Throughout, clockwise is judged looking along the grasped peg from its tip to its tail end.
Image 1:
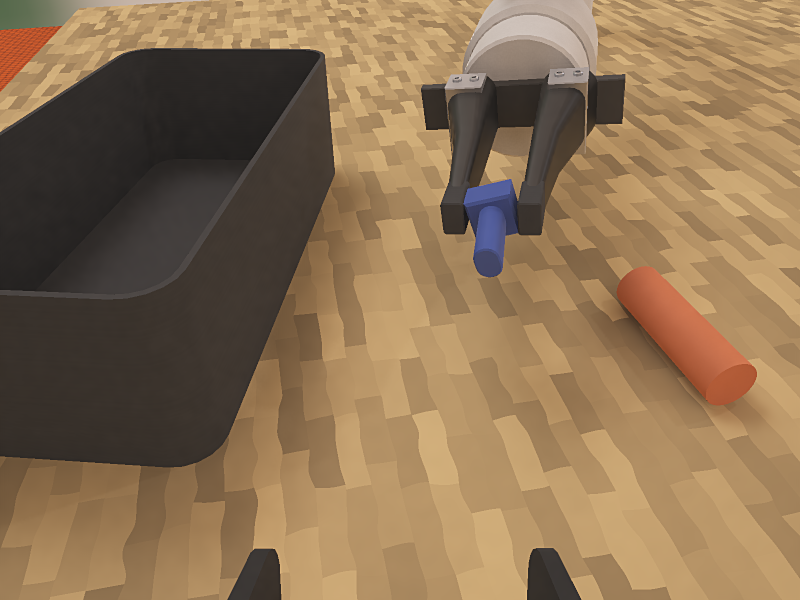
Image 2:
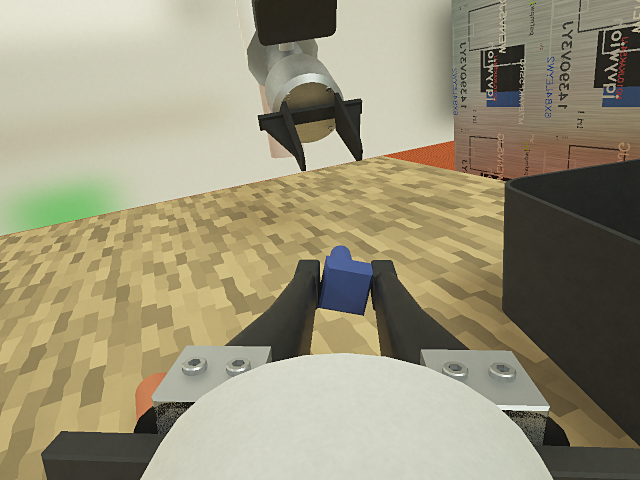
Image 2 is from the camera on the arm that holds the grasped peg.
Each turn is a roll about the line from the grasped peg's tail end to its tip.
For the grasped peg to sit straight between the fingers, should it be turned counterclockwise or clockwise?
clockwise
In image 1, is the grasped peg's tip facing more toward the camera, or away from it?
toward
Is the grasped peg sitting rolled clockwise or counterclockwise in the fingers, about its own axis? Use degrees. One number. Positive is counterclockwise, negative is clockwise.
12
